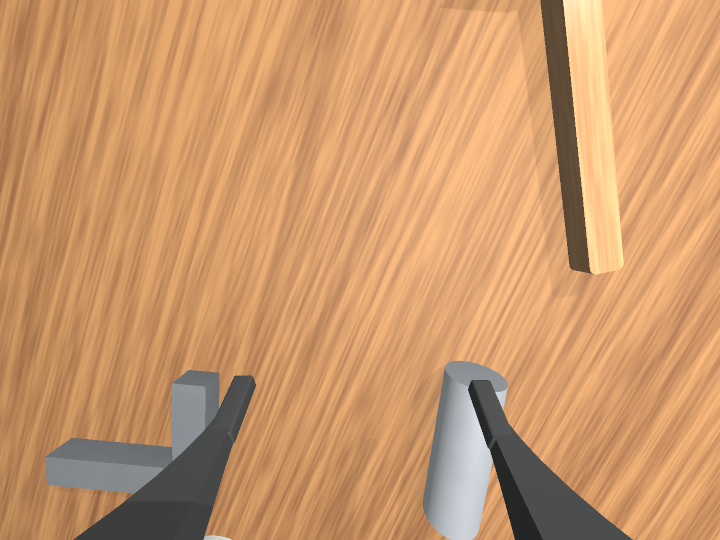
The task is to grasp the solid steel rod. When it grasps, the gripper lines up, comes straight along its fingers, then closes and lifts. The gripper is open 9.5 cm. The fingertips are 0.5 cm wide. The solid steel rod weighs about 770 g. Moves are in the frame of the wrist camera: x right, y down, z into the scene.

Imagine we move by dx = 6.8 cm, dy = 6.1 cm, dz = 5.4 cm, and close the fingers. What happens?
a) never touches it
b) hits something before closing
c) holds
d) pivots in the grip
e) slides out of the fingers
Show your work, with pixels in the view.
Open fingertips: (393, 441) and (541, 444)
Their height above the table: 1.6 cm
Way in: clear.
The fingers overlap it by 2.3 cm from their tips.
Width at the pads: 3.5 cm
Once gripped, the pads press on it about 5° from head-on.
Weight: about 770 g
Center of mass: (462, 445)
The pads can hold that.
Answer: c

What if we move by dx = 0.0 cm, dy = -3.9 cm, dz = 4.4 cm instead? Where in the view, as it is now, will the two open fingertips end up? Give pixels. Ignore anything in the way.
(282, 287) and (439, 289)

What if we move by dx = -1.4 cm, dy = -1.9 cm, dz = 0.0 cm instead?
(222, 337) and (436, 341)

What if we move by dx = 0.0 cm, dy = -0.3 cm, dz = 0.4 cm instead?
(258, 369) and (465, 373)

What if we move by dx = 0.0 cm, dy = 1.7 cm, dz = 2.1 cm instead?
(270, 397) and (452, 401)
